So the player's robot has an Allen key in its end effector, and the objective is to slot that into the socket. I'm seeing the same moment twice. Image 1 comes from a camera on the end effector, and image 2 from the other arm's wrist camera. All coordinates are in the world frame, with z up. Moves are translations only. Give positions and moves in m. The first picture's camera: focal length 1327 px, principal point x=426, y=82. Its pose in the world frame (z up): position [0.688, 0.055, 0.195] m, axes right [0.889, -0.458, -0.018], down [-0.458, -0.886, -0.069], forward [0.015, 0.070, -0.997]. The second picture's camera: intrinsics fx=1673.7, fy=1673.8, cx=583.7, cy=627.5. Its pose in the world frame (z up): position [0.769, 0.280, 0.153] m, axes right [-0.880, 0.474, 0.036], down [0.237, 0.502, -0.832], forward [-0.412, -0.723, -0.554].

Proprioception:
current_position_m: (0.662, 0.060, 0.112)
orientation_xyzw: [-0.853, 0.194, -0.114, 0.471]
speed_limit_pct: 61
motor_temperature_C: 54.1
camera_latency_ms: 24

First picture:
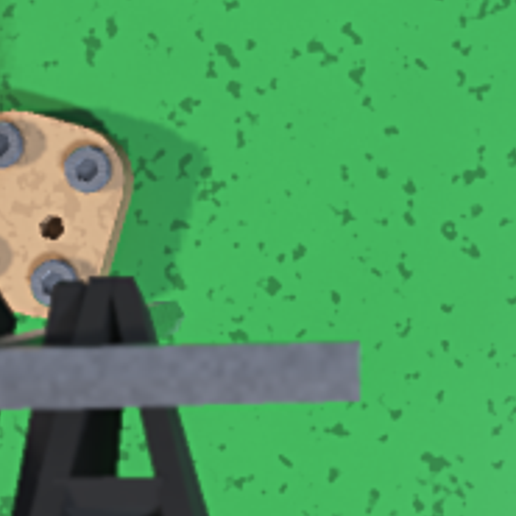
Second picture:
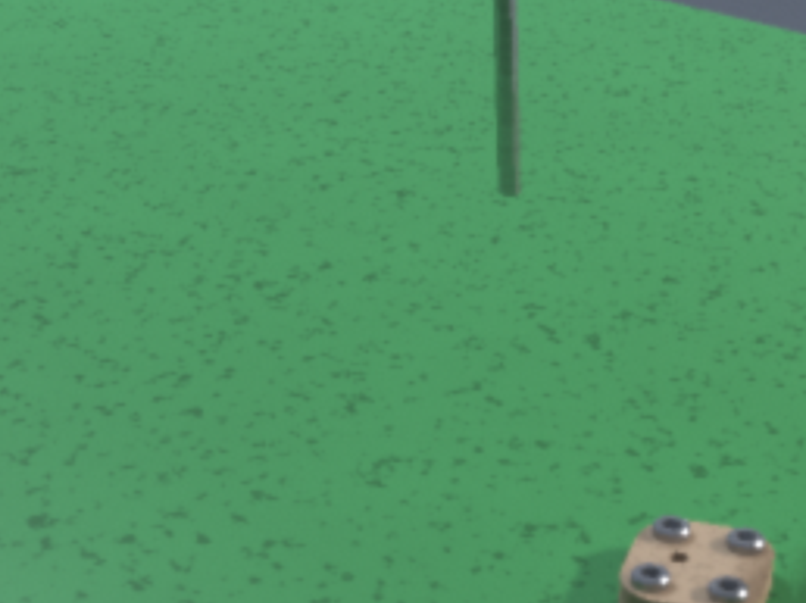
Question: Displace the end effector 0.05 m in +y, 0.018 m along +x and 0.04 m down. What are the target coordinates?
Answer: (0.680, 0.110, 0.072)

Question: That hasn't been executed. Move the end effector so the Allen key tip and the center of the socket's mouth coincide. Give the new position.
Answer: (0.638, 0.079, 0.051)
